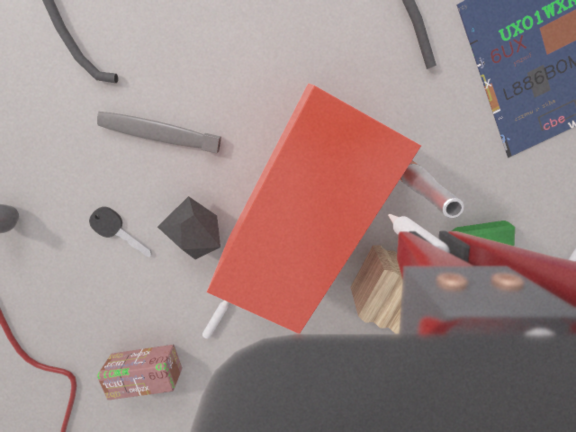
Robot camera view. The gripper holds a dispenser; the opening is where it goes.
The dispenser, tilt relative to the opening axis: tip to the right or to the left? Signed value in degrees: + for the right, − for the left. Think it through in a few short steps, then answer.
Tip at (389, 215)
20 mm back along its center line: (403, 226)
If it were straight, that would be at (401, 232)
The difference has a component of 0.7 px to the right
At about 2.58 px/mm, that's 0.7 / 2.58 = 0.3 mm
Its rear end leans asin(0.3 / 20) = 1° that way, so its tip points to the left
So: -1
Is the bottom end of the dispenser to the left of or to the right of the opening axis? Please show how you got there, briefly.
Tip at (389, 215), opening at (453, 208)
Gap along the axis ≈ 0.2 mm
Pushed straight in, it lands at (389, 215)
Its miss has a component of 63.4 px to the left
Scale that way ≈ 2.29 px/mm
Offset = 63.4 / 2.29 = 27.7 mm
So: left
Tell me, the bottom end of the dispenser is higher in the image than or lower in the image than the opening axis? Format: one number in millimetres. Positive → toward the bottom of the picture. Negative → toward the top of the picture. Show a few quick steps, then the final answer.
Tip at (389, 215), opening at (453, 208)
Gap along the axis ≈ 0.2 mm
Pushed straight in, it lands at (389, 215)
Its miss has a component of 6.8 px toward the bottom of the picture
Scale that way ≈ 2.17 px/mm
Offset = 6.8 / 2.17 = 3.1 mm
So: 3.1
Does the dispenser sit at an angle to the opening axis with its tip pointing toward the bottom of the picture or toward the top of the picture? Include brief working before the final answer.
Tip at (389, 215)
20 mm back along its center line: (403, 226)
If it were straight, that would be at (401, 232)
The difference has a component of 6.3 px toward the top of the picture
At about 2.4 px/mm, that's 6.3 / 2.4 = 2.6 mm
Its rear end leans asin(2.6 / 20) = 7° that way, so its tip points toward the bottom of the picture
So: down
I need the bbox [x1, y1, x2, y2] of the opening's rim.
[446, 201, 461, 215]
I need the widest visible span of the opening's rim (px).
16 px
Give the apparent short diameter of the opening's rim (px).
14 px
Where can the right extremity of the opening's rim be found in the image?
(461, 208)
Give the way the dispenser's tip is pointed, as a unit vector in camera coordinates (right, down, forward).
[0.00, -0.21, 0.98]
